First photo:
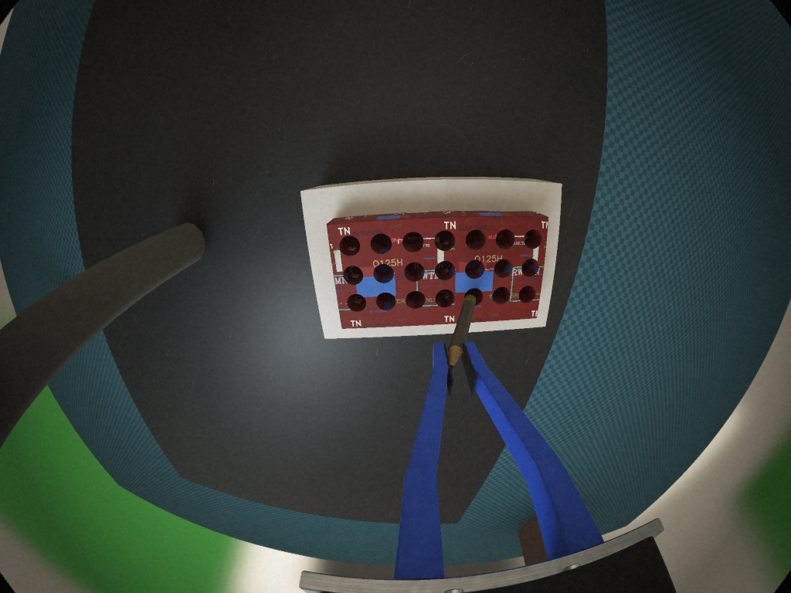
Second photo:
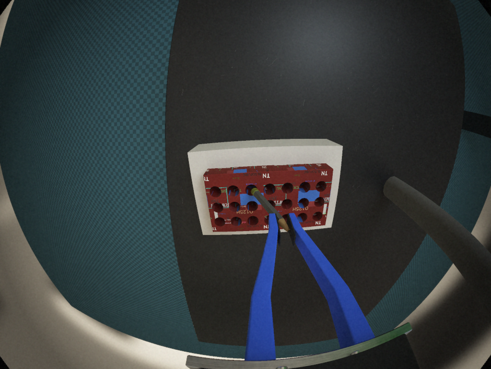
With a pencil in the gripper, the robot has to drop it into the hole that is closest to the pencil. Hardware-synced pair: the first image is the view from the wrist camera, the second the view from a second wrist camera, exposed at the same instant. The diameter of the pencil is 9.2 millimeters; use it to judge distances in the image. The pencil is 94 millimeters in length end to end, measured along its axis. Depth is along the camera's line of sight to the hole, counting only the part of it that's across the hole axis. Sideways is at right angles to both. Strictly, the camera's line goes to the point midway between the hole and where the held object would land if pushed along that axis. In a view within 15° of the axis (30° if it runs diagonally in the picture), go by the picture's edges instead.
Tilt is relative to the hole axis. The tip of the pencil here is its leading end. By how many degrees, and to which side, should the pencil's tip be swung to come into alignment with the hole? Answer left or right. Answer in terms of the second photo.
18 degrees, right

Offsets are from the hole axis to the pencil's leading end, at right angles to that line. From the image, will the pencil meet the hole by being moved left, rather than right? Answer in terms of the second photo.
Yes
